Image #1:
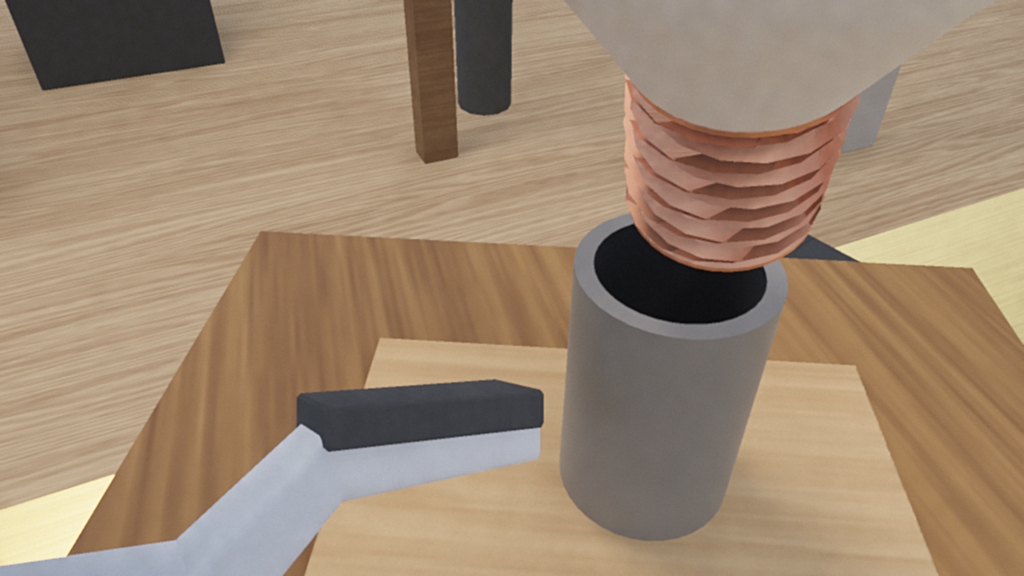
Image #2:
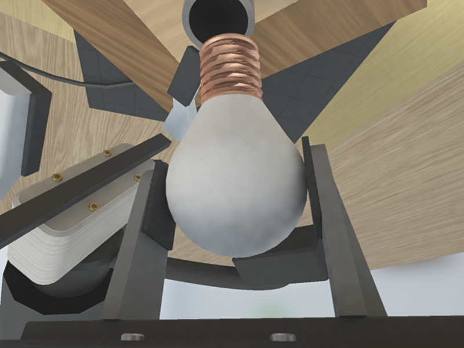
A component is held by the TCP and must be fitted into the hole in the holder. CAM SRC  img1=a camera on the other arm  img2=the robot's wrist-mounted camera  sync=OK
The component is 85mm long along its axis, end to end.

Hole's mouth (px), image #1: (679, 267)
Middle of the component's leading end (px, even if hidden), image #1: (720, 198)
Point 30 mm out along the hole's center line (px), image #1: (713, 84)
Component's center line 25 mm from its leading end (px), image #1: (743, 50)
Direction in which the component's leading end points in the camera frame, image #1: [0.13, 0.54, 0.83]
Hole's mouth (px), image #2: (218, 22)
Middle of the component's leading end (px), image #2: (229, 51)
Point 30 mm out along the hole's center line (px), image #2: (216, 68)
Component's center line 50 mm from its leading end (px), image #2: (235, 165)
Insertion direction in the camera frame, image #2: [0.01, -0.87, 0.50]
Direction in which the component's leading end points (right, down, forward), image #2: [-0.05, -0.98, 0.18]
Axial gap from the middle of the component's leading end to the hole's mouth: 0.0159 m
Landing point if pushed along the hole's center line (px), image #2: (229, 28)
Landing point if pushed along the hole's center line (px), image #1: (700, 288)
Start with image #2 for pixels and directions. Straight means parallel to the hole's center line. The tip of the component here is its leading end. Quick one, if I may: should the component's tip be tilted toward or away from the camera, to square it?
Away
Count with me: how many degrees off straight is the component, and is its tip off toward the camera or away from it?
19 degrees, toward the camera.
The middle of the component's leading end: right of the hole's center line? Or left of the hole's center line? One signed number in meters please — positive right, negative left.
0.0051
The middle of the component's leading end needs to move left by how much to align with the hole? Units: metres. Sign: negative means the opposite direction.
0.0051
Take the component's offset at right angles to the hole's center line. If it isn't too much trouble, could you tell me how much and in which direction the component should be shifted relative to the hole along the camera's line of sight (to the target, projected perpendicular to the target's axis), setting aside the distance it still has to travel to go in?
2.7 mm toward the camera
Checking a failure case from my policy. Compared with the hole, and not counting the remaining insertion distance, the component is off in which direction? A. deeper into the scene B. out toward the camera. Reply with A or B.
A
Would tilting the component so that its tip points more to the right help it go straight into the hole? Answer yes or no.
yes
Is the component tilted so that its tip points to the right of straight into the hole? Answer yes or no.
no
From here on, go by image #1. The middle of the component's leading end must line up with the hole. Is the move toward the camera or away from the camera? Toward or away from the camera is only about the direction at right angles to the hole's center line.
Away
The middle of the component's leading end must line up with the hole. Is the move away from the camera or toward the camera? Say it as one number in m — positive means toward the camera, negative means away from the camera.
-0.0043
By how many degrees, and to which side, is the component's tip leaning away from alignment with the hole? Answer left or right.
2 degrees, right
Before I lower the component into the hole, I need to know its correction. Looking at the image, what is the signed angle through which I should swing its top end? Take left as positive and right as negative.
-2°
